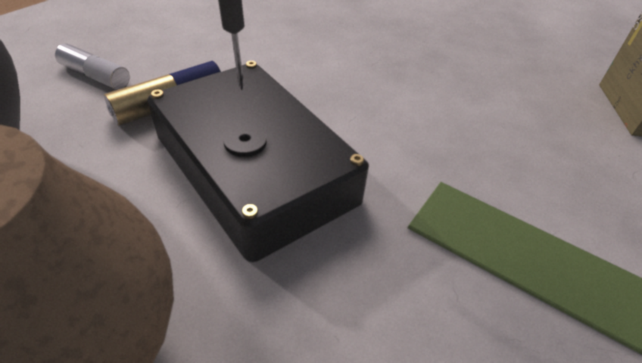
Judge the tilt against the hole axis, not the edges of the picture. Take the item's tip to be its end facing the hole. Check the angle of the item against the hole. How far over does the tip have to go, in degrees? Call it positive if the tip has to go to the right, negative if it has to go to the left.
-2°
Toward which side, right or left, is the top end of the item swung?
left
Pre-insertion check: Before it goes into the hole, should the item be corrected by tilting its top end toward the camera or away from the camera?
Its top end should be tilted 7° away from the camera.
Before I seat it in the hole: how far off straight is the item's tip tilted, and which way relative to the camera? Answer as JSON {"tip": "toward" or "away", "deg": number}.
{"tip": "away", "deg": 7}
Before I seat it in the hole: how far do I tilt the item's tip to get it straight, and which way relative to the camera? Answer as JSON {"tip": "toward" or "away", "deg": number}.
{"tip": "toward", "deg": 7}
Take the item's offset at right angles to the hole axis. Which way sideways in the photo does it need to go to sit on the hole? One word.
left
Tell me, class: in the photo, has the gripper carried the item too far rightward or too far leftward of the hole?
It has carried it too far rightward.
